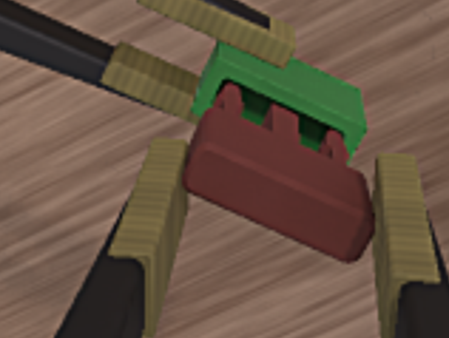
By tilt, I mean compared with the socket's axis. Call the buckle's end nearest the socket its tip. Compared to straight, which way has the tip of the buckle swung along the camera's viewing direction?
Away from the camera
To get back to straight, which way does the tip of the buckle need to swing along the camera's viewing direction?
Toward the camera
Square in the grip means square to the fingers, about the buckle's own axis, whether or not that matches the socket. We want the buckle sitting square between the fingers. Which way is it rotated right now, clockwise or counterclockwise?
Right now it's rotated clockwise, by 23°.
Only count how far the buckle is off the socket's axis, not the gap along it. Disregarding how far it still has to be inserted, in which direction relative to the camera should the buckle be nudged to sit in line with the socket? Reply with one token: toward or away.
away
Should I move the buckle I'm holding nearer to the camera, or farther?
I should move it farther.
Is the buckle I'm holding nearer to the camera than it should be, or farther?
It's nearer than it should be.
